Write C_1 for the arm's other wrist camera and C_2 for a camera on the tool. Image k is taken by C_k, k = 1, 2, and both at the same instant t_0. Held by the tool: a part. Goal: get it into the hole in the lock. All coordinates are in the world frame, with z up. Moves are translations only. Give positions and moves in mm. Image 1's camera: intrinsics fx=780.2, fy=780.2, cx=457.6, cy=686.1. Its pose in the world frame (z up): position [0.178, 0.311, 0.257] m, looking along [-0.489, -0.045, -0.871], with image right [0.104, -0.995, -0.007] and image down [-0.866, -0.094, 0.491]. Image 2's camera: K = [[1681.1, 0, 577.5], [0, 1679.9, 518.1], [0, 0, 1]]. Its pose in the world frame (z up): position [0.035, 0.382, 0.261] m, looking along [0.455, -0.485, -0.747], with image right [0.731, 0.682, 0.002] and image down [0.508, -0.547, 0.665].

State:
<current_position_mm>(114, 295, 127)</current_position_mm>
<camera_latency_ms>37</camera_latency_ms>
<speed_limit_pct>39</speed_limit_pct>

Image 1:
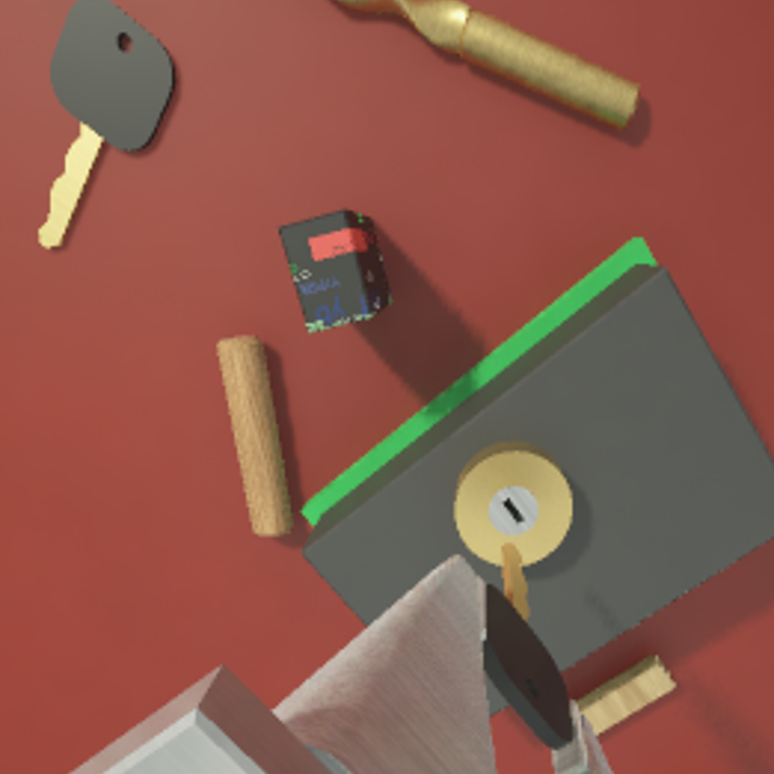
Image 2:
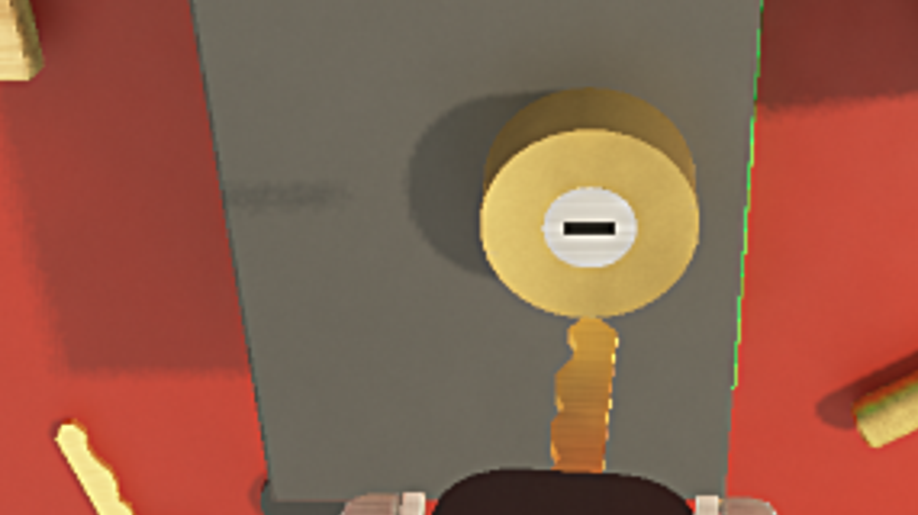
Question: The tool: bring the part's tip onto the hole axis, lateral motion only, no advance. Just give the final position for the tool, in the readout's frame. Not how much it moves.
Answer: (115, 294, 127)

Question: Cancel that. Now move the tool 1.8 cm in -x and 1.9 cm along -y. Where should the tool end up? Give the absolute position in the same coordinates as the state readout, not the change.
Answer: (96, 276, 127)
